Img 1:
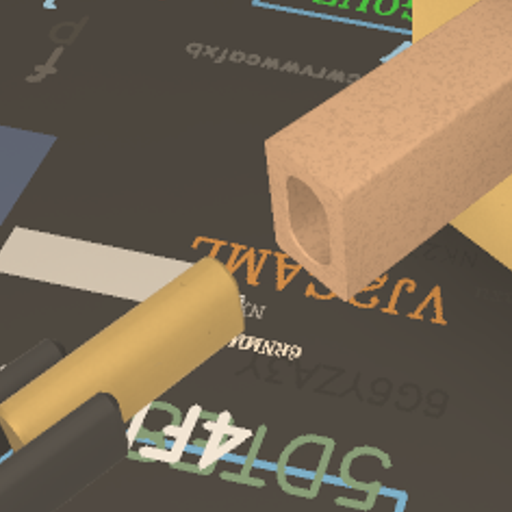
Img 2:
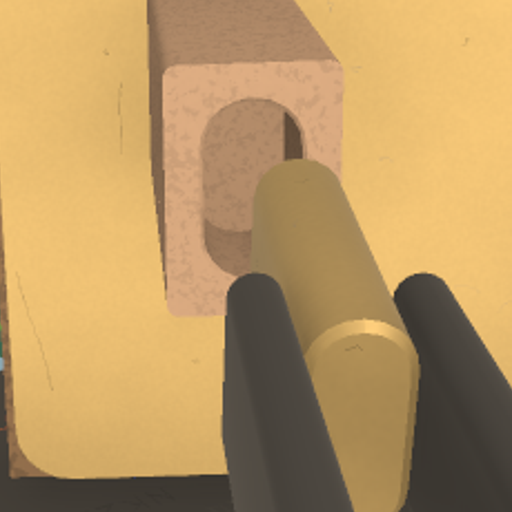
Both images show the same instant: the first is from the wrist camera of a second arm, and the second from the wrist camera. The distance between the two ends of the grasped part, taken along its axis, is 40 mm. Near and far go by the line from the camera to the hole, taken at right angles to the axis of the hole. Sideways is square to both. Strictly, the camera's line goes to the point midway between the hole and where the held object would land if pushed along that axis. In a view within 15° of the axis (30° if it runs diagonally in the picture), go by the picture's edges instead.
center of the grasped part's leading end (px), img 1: (227, 292)
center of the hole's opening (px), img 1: (307, 223)
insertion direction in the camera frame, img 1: [0.66, -0.51, 0.55]
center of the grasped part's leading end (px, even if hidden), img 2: (294, 245)
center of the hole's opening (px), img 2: (252, 192)
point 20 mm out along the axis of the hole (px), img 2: (272, 251)
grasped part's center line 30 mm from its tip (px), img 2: (338, 378)
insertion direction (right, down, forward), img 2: [0.00, -0.37, 0.93]
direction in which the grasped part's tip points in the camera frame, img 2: [0.00, -0.41, 0.91]
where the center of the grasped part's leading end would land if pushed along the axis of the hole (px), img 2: (273, 189)
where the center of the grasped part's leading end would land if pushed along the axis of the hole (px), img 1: (315, 228)

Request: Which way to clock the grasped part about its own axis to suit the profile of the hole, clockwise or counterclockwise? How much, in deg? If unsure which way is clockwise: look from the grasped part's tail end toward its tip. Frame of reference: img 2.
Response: counterclockwise, 2°

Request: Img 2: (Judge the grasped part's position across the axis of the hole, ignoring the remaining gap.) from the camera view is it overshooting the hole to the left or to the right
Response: to the right

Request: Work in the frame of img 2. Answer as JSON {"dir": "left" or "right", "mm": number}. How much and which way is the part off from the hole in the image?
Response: {"dir": "right", "mm": 2.3}

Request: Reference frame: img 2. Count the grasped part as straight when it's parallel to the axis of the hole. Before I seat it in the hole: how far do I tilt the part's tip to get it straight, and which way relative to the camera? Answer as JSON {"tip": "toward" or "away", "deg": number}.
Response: {"tip": "away", "deg": 2}

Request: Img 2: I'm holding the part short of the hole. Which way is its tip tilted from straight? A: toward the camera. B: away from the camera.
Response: A

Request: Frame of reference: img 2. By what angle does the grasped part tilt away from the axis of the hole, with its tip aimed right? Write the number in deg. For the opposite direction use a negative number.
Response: 1

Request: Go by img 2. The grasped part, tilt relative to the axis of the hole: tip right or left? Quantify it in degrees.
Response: right, 1°

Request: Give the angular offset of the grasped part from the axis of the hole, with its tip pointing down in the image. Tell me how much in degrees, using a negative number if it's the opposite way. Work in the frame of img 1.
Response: -1

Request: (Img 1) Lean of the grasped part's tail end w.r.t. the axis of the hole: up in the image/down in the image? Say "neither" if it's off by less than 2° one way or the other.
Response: neither
